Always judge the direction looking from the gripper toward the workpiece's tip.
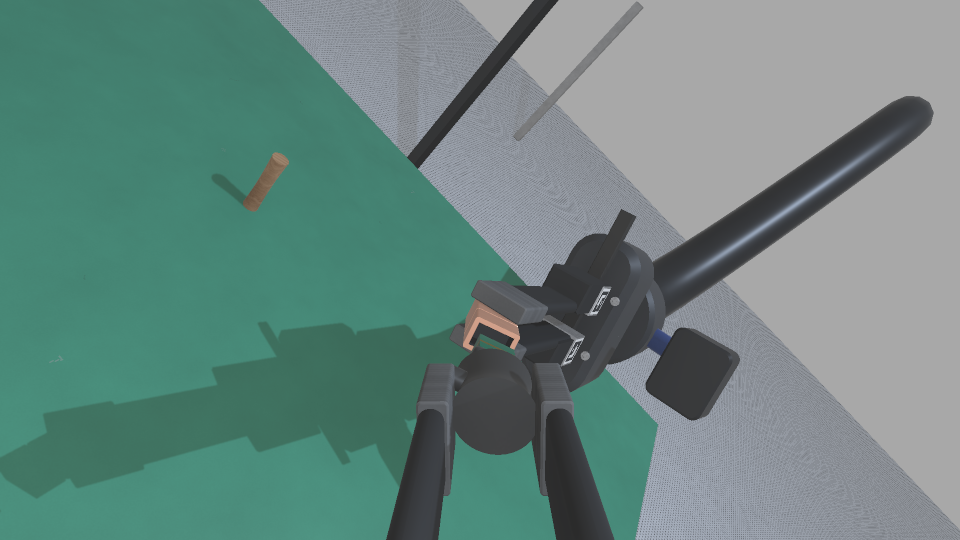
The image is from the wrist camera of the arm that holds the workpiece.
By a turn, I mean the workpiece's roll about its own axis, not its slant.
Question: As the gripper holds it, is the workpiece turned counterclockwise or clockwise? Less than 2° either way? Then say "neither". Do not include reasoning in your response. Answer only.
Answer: Clockwise

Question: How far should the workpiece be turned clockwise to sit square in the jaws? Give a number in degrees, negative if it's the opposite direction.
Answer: -27
